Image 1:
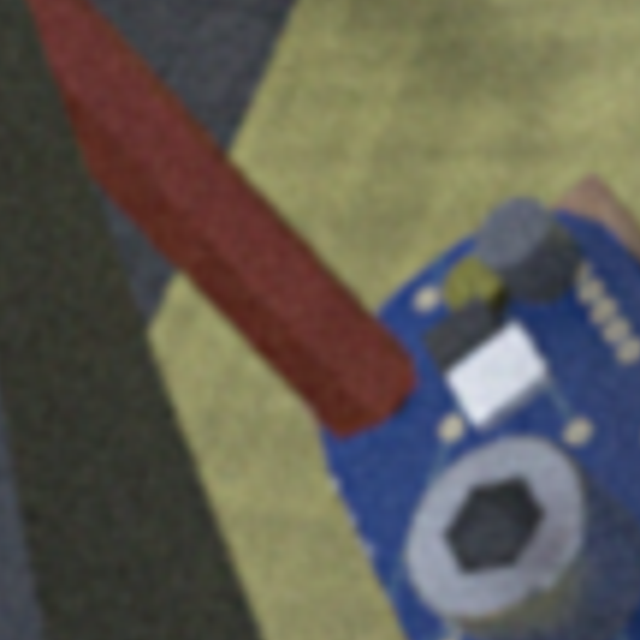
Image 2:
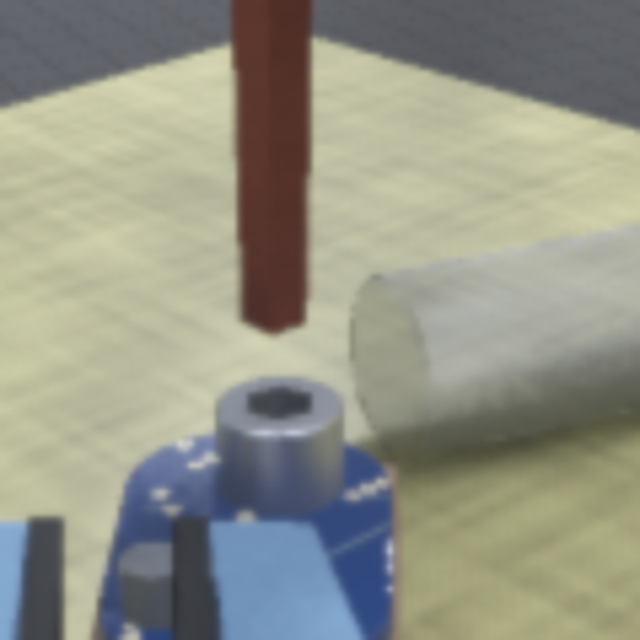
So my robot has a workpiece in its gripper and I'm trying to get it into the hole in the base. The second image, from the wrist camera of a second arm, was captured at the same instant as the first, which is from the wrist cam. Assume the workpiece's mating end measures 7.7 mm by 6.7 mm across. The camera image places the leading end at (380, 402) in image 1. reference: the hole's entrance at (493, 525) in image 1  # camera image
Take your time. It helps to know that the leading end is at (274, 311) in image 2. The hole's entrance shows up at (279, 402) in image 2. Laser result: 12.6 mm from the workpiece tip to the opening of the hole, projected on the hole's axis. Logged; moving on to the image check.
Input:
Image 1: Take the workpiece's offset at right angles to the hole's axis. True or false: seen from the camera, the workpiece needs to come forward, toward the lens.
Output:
True
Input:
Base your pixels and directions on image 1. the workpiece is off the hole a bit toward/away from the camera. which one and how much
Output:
away, 4 mm
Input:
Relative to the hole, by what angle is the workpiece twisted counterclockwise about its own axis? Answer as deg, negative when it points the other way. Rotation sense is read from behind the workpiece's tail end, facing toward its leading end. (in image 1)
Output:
-2
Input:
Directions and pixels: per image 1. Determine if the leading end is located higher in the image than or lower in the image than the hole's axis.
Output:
Higher
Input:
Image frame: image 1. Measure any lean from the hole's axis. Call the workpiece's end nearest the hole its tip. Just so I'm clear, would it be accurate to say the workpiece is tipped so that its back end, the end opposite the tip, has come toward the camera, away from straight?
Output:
No
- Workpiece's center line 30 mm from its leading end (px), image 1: (80, 77)
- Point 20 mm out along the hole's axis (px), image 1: (339, 394)
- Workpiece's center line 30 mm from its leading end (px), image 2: (273, 83)
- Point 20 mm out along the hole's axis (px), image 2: (277, 228)
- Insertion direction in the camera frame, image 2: [0.06, 0.84, 0.54]
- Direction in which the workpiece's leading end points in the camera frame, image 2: [0.08, 0.55, 0.83]
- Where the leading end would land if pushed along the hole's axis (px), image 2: (275, 421)
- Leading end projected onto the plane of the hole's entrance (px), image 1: (473, 482)
